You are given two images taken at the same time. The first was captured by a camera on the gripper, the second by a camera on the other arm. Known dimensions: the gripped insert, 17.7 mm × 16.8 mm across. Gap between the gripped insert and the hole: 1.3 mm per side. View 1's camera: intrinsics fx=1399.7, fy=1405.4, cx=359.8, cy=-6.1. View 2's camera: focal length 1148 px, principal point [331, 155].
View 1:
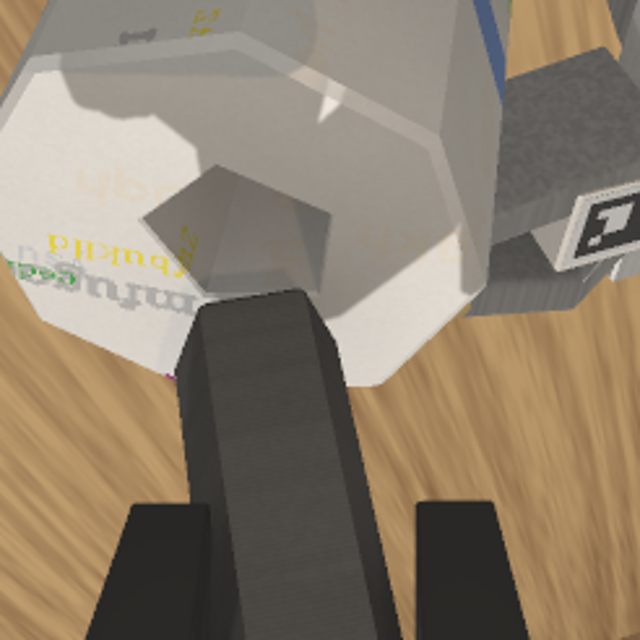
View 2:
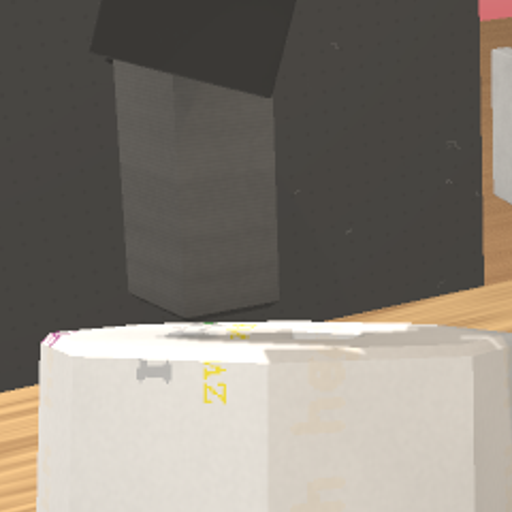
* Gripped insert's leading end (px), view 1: [253, 332]
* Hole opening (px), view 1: [241, 240]
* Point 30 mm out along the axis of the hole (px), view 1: [172, 494]
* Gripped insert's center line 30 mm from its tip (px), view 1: [301, 606]
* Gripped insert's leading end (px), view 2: [210, 295]
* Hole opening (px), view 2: [289, 334]
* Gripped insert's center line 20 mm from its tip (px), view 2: [202, 127]
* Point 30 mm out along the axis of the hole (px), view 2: [290, 81]
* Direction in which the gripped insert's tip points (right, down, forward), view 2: [0.02, 0.97, 0.25]
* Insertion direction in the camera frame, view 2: [0.00, 1.00, -0.09]
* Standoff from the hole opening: 4.6 mm
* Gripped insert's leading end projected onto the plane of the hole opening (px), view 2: [210, 335]
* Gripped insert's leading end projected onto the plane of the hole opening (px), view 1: [261, 298]

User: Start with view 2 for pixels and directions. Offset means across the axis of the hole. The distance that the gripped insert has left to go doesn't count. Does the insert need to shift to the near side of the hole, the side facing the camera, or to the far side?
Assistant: far

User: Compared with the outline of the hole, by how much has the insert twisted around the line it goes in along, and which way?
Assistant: Anticlockwise, 25°.

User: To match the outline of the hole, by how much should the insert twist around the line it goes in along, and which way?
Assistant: Clockwise, 25°.

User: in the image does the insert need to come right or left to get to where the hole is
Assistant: right

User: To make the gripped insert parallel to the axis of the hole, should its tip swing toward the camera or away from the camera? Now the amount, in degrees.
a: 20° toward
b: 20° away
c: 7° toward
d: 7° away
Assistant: a

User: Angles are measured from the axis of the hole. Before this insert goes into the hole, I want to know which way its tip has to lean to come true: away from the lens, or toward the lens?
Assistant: Toward the lens

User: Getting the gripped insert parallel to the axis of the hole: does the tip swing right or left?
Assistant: Left

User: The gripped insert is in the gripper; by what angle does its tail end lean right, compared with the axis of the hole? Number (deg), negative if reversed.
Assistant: -2
